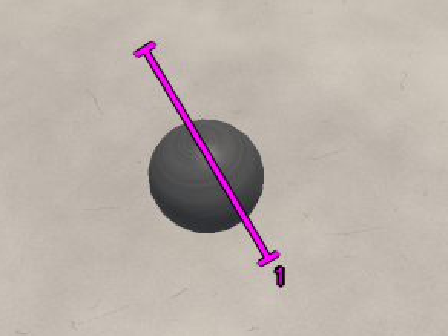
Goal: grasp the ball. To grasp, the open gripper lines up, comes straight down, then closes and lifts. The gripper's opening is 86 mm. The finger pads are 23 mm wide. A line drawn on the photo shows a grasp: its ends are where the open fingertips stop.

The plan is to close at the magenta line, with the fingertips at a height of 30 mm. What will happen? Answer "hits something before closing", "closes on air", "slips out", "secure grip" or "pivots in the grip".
slips out
